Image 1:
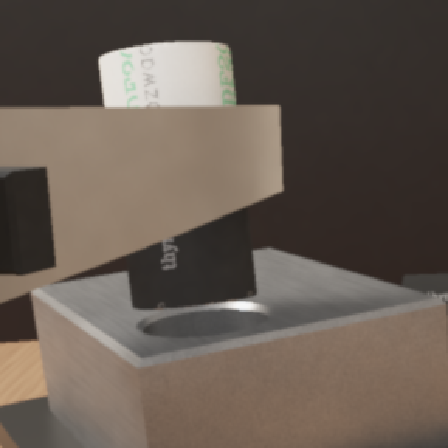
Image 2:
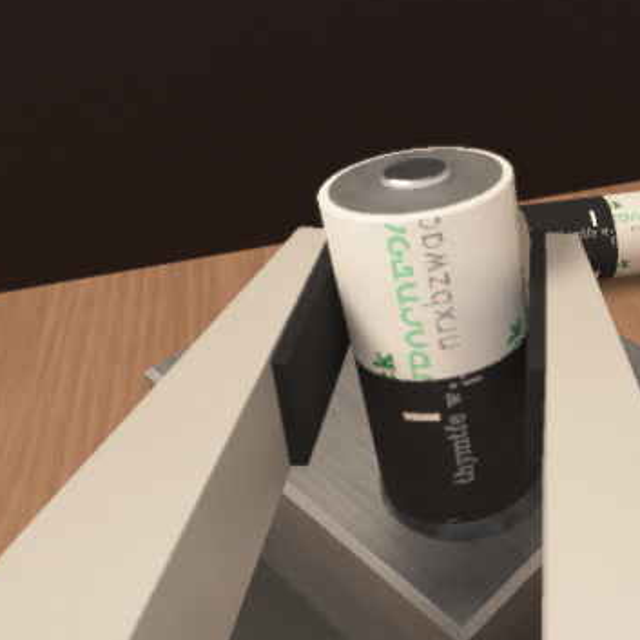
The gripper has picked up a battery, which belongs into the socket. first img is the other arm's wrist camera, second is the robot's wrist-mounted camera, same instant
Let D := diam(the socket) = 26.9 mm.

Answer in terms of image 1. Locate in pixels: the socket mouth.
[205, 318]
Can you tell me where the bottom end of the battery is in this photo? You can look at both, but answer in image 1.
[195, 301]
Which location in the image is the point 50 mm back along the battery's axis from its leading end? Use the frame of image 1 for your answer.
[164, 53]
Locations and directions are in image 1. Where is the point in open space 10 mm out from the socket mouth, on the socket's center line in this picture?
[200, 272]
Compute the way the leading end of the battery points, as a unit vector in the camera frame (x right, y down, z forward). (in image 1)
[0.10, 0.98, 0.16]
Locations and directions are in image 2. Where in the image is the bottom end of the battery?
[463, 465]
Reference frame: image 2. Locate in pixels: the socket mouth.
[466, 468]
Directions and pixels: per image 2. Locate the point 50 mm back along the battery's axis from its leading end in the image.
[416, 178]
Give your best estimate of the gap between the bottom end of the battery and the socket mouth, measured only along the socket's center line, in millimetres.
4.6 mm
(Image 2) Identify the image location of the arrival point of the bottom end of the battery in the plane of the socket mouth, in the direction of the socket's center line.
[465, 484]
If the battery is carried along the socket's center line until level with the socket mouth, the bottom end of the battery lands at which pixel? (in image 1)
[197, 323]
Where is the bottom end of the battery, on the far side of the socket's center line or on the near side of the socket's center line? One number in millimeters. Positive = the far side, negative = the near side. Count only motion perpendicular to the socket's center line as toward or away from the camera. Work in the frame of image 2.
-3.4
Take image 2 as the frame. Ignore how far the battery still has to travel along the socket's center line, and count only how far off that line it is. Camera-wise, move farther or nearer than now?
Farther
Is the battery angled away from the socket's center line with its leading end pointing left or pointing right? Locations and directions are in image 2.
right
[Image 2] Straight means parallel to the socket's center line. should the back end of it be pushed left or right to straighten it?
right
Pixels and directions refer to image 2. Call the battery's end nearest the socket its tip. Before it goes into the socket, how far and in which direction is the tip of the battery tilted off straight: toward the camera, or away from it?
7° toward the camera
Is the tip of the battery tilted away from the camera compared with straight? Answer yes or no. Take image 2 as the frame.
no
